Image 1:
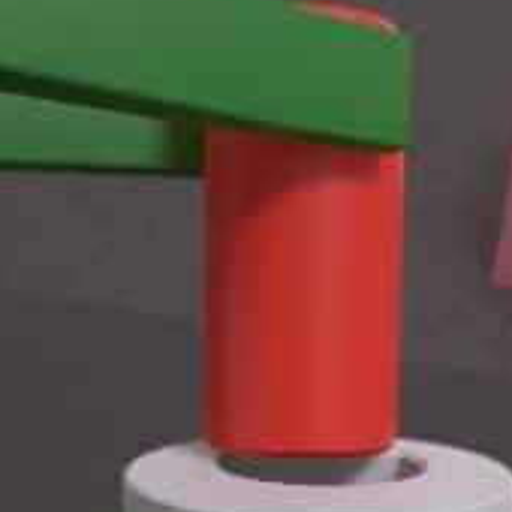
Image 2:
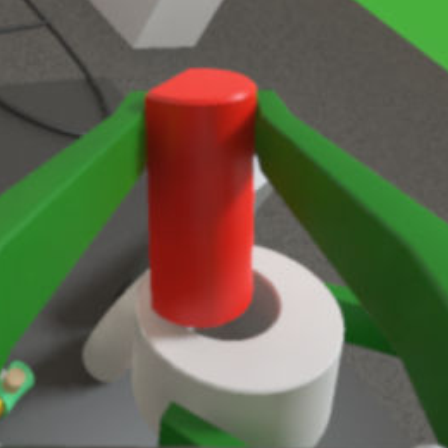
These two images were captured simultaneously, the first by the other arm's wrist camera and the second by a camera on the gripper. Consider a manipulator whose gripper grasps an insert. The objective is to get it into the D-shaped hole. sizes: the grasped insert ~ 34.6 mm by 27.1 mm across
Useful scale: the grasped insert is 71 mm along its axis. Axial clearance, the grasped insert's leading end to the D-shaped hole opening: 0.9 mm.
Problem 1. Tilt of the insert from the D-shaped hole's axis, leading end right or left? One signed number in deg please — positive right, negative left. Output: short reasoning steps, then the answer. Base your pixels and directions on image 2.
Leading end at (198, 292)
50 mm back along its center line: (197, 148)
If it were straight, that would be at (210, 152)
The difference has a component of 13.1 px left
At about 3.3 px/mm, that's 13.1 / 3.3 = 4.0 mm
Its rear end leans asin(4.0 / 50) = 5° that way, so its leading end points right
Final answer: 5
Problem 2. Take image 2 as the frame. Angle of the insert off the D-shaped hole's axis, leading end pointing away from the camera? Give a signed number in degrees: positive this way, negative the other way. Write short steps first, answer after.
If it were straight, the insert would be seen about 51° from end-on
It's seen about 53° from end-on
Its rear end leans 53 - 51 = 2° away from the camera, so its leading end points towards the camera
Final answer: -2
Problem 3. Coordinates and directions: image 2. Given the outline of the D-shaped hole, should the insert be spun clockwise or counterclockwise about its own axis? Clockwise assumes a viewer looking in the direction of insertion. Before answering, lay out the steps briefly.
Across its leading end, its midline runs from (164, 282) to (234, 303)
Matched to the D-shaped hole, that would run from (166, 281) to (233, 304)
So it's rolled about 4° counterclockwise
Final answer: Clockwise
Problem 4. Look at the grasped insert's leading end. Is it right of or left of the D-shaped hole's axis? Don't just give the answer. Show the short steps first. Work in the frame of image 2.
Leading end at (198, 292), D-shaped hole at (223, 296)
Gap along the axis ≈ 0.9 mm
Pushed straight in, it lands at (198, 295)
Its miss has a component of 25.1 px left
Scale that way ≈ 3.08 px/mm
Offset = 25.1 / 3.08 = 8.1 mm
Final answer: Left
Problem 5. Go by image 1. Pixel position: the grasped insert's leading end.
(300, 448)
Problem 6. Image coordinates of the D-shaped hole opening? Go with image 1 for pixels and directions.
(321, 461)
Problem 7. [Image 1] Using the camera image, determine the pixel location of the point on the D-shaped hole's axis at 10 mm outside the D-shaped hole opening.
(322, 405)
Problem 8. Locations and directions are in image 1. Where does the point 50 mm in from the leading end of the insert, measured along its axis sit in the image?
(304, 164)
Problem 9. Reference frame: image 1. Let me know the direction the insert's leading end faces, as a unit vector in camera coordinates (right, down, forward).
[-0.02, 0.99, 0.14]
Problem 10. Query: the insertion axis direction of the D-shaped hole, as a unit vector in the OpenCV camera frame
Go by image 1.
[-0.02, 0.97, 0.23]
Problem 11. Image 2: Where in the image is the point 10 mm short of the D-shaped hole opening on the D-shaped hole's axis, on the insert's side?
(226, 270)
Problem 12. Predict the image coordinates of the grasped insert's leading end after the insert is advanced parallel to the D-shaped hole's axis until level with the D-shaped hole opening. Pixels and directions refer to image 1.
(300, 453)
